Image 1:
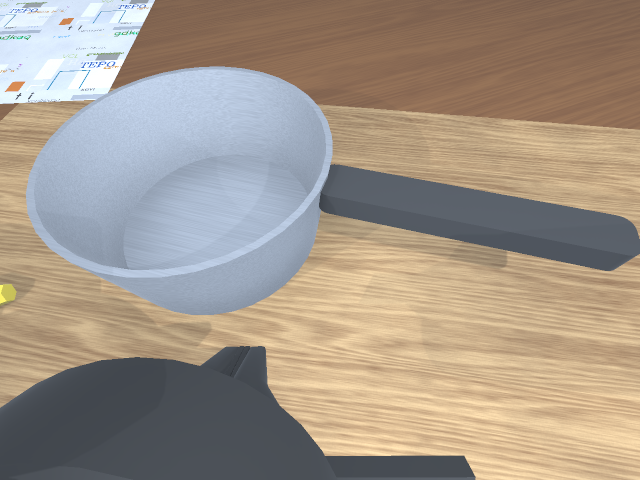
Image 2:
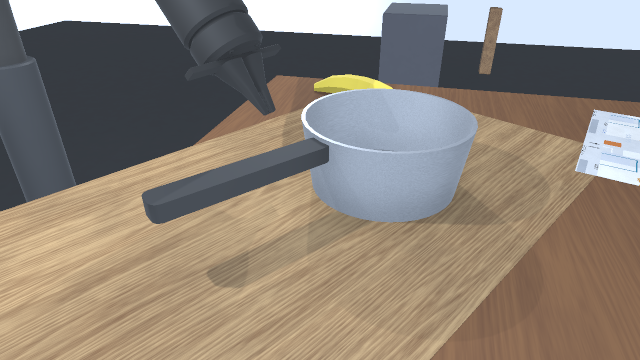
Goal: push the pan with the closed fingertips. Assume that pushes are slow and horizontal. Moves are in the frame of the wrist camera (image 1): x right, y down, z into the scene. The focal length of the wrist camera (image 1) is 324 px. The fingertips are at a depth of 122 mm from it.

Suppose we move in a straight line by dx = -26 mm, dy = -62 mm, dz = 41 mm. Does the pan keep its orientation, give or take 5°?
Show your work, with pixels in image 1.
The push goes from [245, 350] to [212, 198].
In image 1, it goes mostly up.
The center of mass is at [222, 201]. Projected to the push's height, it's at [206, 160].
The push's line passes through the center of mass.
Pushing up, through the center of mass, slides it with almost no turn.
Answer: Yes

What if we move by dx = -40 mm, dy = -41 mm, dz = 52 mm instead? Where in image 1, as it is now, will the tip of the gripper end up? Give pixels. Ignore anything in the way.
[193, 240]

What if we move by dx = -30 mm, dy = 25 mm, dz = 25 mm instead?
[191, 386]

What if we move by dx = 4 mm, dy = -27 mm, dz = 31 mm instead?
[269, 271]

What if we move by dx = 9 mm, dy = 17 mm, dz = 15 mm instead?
[275, 377]

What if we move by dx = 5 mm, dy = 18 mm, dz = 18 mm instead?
[266, 378]

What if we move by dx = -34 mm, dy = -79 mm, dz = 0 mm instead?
[154, 140]

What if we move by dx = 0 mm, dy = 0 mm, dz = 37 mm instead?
[262, 324]
